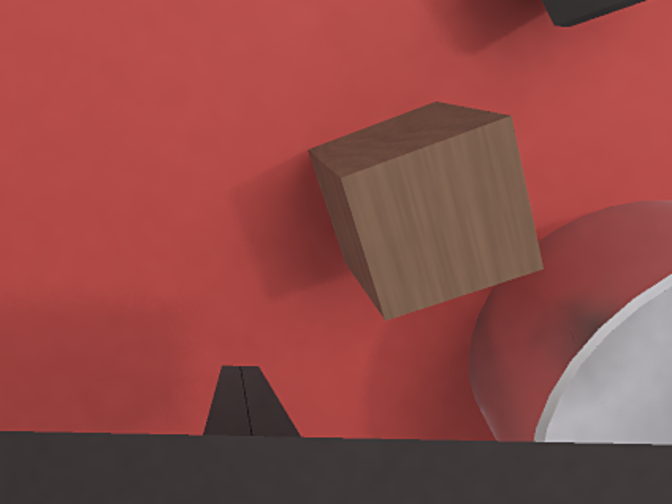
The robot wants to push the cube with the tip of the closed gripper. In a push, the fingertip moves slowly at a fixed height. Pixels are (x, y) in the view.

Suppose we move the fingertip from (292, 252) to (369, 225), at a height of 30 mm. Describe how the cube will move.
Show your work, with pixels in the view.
In the view, it goes mostly right.
The center of mass is at (412, 202). Projected to the push's height, it's at (419, 207).
The push's line passes through the center of mass.
Pushing right, through the center of mass, slides it with almost no turn.
Answer: It slides along with almost no turn.
